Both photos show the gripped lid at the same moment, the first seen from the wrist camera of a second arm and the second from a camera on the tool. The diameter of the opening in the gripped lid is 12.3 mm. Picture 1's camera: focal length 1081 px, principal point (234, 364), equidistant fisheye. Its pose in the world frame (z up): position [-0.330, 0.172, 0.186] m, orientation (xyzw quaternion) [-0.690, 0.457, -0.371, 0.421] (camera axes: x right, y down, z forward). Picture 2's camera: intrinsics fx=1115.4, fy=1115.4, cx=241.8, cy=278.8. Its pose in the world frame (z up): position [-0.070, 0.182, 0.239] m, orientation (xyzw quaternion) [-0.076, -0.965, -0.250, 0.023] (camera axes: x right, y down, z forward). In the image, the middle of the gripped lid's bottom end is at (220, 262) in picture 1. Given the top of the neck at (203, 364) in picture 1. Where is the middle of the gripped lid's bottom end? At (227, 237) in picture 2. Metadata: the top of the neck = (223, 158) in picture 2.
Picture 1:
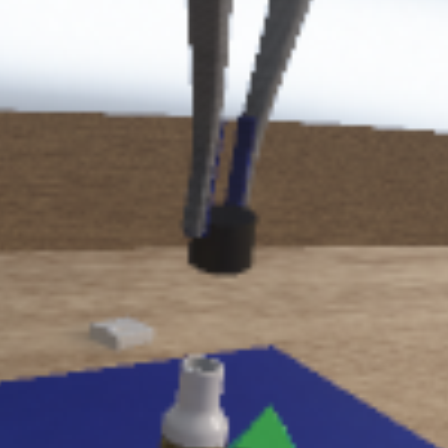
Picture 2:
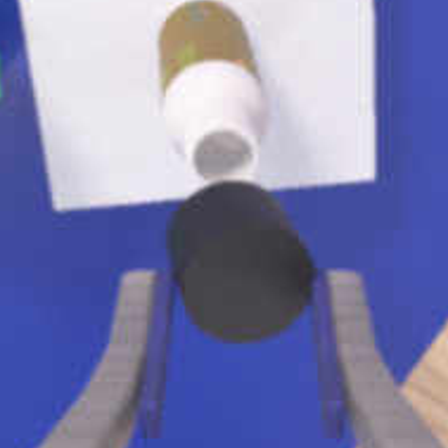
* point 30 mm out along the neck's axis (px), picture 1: (216, 258)
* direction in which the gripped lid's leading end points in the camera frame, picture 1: [-0.08, 0.88, 0.47]
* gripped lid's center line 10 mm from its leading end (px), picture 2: (243, 272)
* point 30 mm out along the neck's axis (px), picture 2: (238, 245)
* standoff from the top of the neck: 28.7 mm
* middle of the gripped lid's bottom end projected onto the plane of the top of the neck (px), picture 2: (214, 155)
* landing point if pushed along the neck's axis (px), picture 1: (207, 363)
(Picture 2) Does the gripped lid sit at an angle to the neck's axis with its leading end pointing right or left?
left
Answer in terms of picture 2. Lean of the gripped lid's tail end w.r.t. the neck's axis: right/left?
right
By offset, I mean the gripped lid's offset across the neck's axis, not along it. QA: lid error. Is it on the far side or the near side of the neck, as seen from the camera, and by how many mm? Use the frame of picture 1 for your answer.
Far side, 0.9 mm
